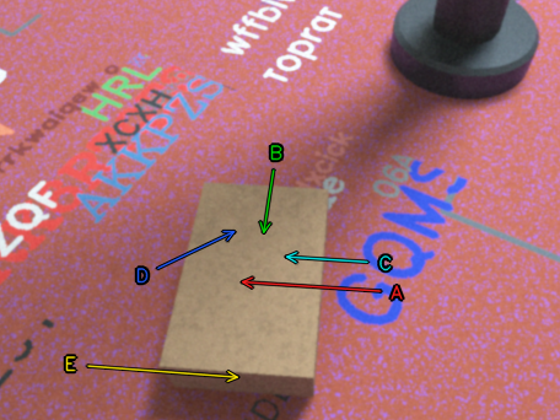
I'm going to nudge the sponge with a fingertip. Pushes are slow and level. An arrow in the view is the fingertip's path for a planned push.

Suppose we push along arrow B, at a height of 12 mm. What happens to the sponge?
It slides along with almost no turn.
